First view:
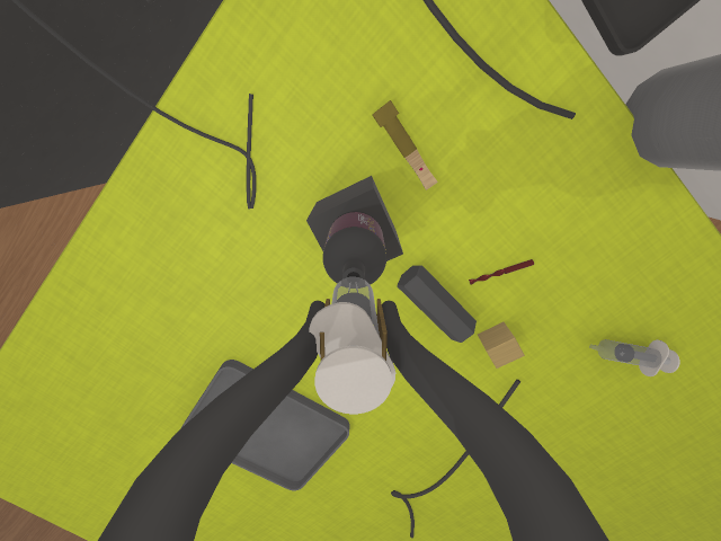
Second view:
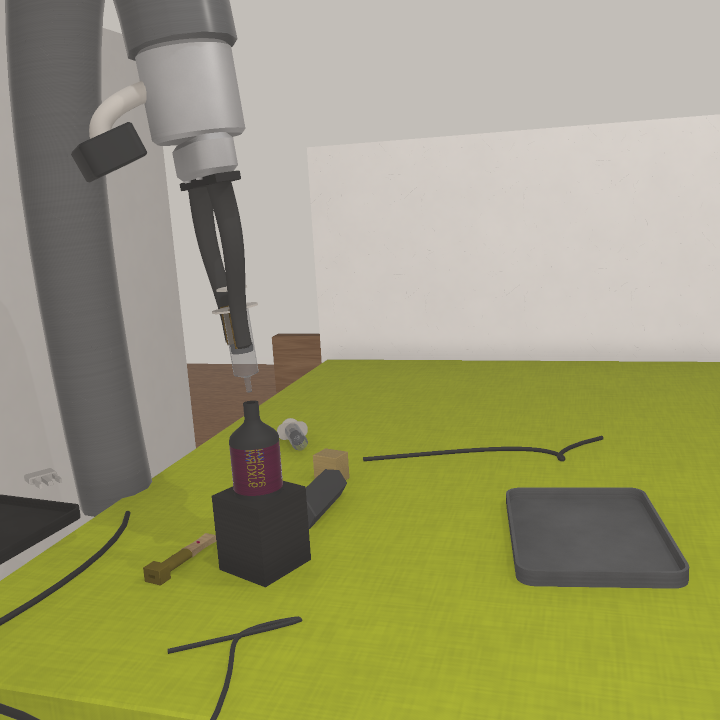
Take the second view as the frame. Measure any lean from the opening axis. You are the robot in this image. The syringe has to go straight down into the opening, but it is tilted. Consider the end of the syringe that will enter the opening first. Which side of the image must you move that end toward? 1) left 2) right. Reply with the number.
1

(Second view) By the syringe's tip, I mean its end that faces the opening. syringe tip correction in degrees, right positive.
-4.2
